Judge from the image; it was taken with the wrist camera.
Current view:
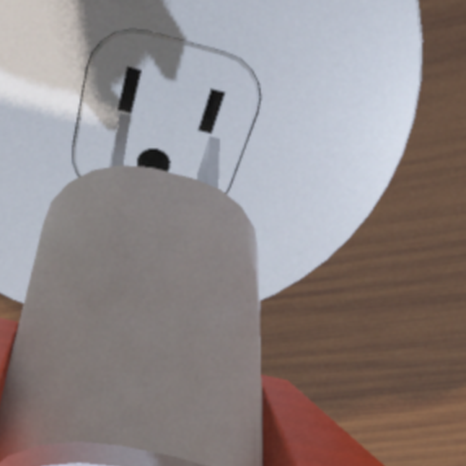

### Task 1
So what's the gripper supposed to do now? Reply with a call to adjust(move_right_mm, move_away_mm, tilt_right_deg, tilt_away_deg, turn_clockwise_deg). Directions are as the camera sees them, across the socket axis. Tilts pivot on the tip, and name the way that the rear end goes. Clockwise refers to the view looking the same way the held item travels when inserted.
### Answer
adjust(0.2, 0.0, 0, 0, 0)
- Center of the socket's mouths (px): (162, 131)
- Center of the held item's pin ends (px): (156, 174)
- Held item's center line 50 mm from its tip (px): (126, 446)
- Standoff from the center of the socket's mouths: 11.6 mm
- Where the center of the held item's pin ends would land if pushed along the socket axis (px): (161, 130)
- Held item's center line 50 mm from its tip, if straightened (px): (126, 447)
